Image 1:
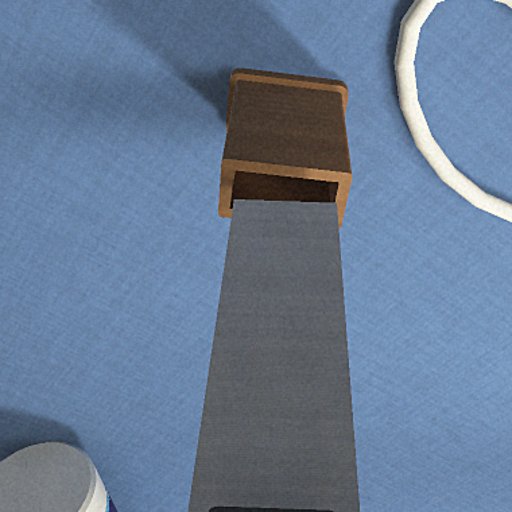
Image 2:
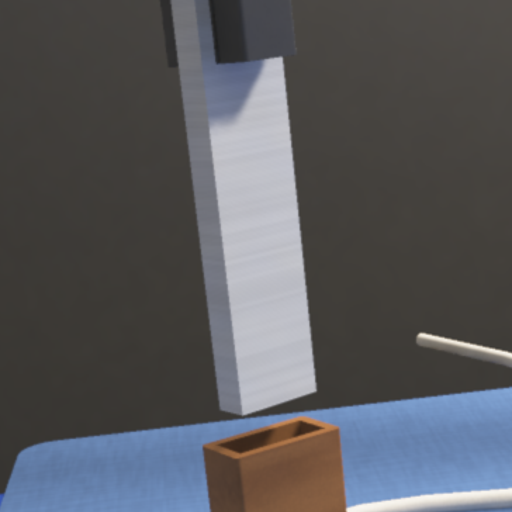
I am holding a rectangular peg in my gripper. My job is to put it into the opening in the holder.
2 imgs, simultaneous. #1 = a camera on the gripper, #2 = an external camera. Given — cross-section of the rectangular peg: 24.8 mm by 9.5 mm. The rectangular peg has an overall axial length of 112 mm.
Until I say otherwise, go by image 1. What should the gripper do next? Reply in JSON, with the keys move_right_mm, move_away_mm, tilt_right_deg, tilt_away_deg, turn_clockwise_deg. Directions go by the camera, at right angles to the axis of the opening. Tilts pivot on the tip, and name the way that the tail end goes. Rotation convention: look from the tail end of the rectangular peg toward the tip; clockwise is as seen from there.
{"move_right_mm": -0.5, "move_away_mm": 0.0, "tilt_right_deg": 0, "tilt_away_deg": 0, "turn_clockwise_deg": 5}

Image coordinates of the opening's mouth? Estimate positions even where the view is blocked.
[283, 195]

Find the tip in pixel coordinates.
[284, 217]

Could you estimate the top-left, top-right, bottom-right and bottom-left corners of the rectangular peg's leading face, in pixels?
[234, 199], [336, 203], [333, 234], [234, 231]

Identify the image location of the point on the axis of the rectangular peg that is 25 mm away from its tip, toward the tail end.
[282, 283]

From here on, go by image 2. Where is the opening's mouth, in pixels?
[271, 436]

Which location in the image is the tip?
[268, 400]

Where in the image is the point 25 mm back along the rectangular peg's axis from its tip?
[258, 307]

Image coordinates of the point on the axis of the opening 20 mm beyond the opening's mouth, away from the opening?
[263, 363]

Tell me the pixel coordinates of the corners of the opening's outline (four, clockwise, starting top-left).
[216, 444], [300, 420], [325, 428], [240, 453]

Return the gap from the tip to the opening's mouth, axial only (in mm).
9.8

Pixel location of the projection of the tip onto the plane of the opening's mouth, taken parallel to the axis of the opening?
[272, 435]

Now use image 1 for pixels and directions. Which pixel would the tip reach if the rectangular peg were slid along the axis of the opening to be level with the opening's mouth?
[285, 195]

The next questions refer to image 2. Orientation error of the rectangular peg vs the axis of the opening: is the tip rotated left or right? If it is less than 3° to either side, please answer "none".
none

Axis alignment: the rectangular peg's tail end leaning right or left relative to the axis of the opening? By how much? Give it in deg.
0°
